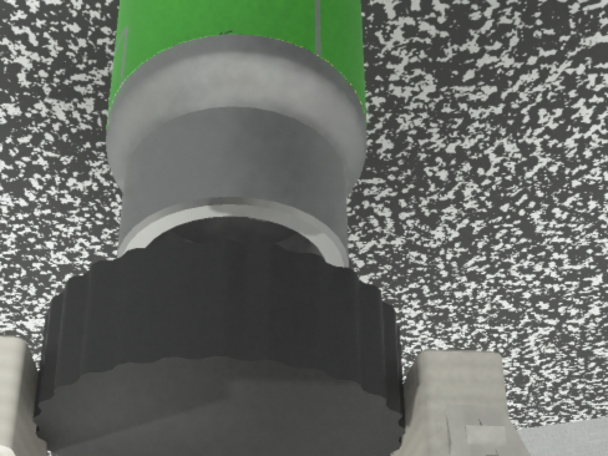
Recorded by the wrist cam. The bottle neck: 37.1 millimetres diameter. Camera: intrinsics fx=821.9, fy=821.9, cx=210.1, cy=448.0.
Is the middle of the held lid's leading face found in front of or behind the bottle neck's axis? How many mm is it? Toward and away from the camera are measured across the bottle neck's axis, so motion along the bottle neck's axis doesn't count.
In front, 20.2 mm

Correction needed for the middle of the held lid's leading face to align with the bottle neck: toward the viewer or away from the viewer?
Away

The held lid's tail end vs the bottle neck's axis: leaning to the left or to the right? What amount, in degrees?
0 degrees

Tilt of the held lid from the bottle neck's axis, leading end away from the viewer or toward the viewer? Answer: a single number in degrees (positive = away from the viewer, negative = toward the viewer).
-1
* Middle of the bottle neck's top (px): (232, 276)
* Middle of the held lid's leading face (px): (221, 343)
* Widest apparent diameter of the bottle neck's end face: 222 px
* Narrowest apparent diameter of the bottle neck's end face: 128 px
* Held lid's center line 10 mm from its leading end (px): (219, 415)
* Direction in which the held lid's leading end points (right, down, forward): [0.03, -0.93, 0.36]
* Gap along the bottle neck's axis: 23.6 mm
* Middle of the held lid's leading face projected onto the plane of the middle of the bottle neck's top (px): (226, 192)
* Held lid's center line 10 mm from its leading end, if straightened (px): (219, 415)
